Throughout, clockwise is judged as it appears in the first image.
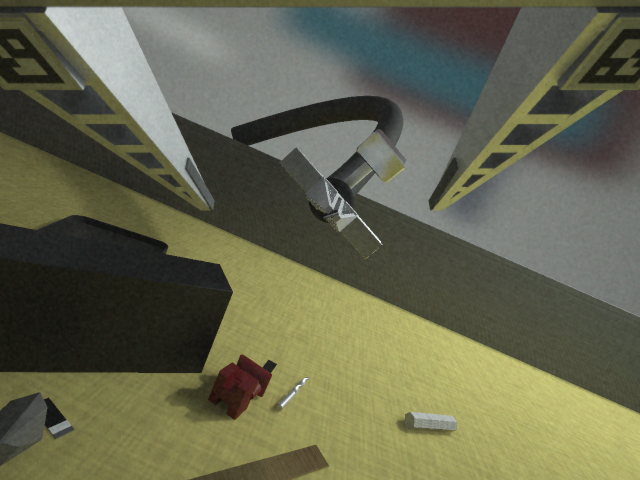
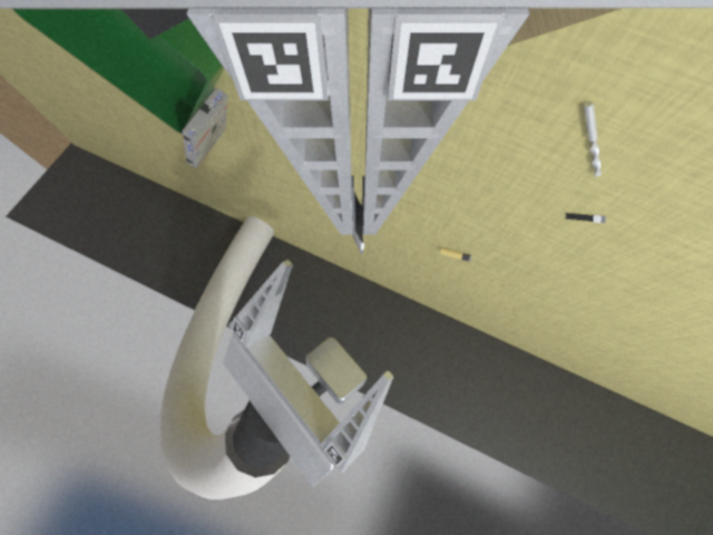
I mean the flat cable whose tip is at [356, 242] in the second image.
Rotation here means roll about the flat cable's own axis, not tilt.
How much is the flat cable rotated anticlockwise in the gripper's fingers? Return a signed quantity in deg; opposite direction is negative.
-23
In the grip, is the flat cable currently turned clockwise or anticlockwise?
clockwise
